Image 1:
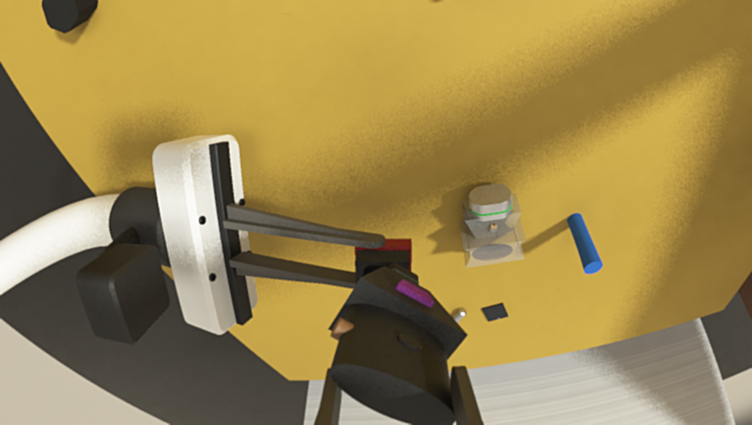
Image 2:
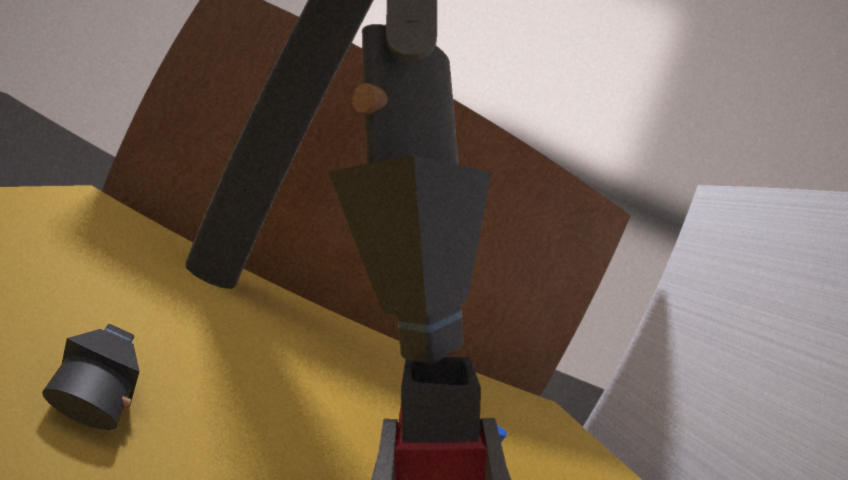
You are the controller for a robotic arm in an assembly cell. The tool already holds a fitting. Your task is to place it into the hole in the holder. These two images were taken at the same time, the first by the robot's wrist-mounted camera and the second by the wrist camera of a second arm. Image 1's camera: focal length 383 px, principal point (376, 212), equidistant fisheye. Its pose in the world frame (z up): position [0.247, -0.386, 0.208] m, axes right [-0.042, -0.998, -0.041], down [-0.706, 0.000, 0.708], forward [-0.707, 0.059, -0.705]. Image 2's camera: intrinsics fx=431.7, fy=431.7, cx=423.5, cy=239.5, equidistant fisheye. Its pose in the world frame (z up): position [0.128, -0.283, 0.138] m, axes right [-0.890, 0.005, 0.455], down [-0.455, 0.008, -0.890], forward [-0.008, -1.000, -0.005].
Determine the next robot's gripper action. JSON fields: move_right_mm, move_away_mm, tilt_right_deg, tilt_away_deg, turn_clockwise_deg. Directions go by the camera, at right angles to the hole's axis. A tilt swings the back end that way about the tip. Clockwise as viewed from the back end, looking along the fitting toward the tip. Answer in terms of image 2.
{"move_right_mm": 2.0, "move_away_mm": -7.7, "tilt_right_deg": 4, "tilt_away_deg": 1, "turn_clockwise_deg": -31}
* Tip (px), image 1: (400, 277)
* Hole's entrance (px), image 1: (382, 278)
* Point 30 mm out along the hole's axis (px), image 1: (378, 316)
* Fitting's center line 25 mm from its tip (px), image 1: (399, 305)
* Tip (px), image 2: (430, 352)
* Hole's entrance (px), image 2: (439, 371)
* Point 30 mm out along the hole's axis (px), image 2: (439, 240)
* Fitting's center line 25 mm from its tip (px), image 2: (424, 251)
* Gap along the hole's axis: 2.4 mm
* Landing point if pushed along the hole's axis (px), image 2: (430, 361)
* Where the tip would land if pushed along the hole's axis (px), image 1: (400, 275)
